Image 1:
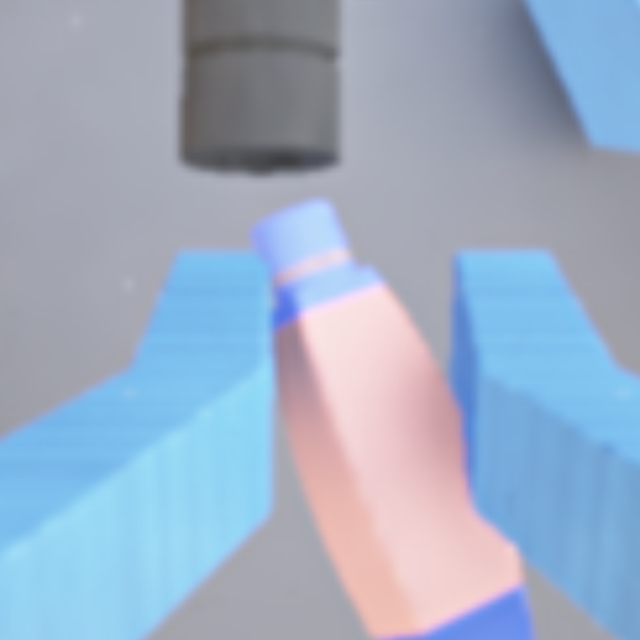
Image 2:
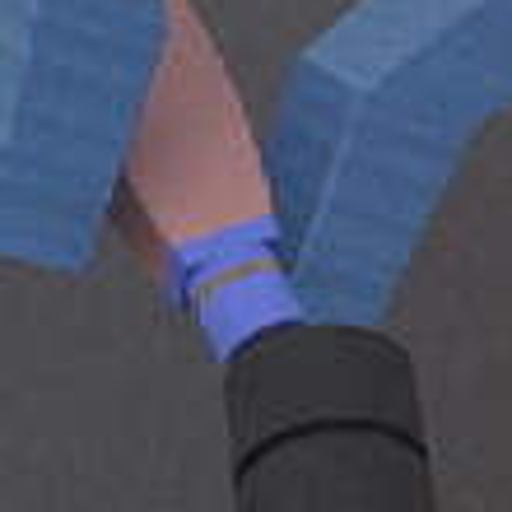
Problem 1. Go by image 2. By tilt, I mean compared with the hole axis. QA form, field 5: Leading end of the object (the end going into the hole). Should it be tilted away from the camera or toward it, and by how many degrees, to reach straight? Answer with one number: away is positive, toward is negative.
-11.8°
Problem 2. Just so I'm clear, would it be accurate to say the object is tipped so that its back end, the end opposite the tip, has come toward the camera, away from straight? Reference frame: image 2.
Yes
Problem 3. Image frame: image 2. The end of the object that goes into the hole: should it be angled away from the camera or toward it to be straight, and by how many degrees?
Toward the camera, 11.8°
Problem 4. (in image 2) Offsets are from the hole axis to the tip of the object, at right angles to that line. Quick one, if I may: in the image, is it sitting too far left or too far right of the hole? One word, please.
left
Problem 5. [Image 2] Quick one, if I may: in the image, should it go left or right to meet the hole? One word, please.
right
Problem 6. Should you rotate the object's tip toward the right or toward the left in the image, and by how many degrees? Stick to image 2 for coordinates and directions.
Toward the left, 18.6°
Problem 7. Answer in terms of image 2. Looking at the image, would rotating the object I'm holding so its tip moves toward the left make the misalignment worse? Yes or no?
No
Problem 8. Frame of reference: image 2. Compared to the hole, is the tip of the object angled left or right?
Right.
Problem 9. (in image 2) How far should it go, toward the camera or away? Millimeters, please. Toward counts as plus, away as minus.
+1 mm
